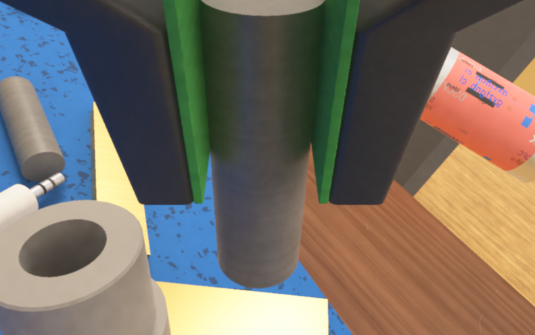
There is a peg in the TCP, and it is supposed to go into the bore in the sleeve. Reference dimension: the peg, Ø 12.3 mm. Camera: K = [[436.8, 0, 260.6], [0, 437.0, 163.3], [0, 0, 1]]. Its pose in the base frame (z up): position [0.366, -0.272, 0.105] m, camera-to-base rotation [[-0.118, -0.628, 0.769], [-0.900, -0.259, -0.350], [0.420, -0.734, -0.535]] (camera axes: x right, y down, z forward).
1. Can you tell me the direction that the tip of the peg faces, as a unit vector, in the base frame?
[-0.01, -0.41, -0.91]
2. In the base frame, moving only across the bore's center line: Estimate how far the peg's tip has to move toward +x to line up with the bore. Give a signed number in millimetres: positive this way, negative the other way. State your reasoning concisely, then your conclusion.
Move to the right ≈ -28.7 mm, along [0.17, -0.91, 0.37]
Move away from the viewer ≈ 12.1 mm, along [0.98, 0.12, -0.16]
x: -28.7 × 0.17 + 12.1 × 0.98 = 7.0 mm
Final answer: 7.0
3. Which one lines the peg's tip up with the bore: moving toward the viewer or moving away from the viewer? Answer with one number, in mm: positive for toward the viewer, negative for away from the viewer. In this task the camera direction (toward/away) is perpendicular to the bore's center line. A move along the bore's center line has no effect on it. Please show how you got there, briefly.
Tip at (258, 254), bore at (63, 245)
Gap along the axis ≈ 1.8 mm
Pushed straight in, it lands at (257, 263)
Its miss has a component of 54.0 px toward the viewer
Scale that way ≈ 4.47 px/mm
Offset = 54.0 / 4.47 = 12.1 mm
Final answer: -12.1
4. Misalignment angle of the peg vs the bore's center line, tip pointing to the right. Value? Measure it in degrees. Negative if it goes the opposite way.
2
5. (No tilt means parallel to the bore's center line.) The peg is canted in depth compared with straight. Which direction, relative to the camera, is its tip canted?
Away from the camera
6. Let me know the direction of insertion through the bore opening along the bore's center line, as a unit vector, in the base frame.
[-0.10, -0.39, -0.91]
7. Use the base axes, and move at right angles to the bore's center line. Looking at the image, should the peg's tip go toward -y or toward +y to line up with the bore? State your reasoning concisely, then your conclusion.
Move to the right ≈ -28.7 mm, along [0.17, -0.91, 0.37]
Move away from the viewer ≈ 12.1 mm, along [0.98, 0.12, -0.16]
y: -28.7 × -0.91 + 12.1 × 0.12 = 27.6 mm
Final answer: +y
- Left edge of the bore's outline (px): (18, 254)
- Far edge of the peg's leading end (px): (247, 226)
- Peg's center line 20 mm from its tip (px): (259, 148)
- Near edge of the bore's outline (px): (60, 275)
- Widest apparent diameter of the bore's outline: 91 px
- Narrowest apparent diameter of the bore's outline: 53 px
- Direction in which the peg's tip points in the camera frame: [-0.02, 0.78, 0.62]
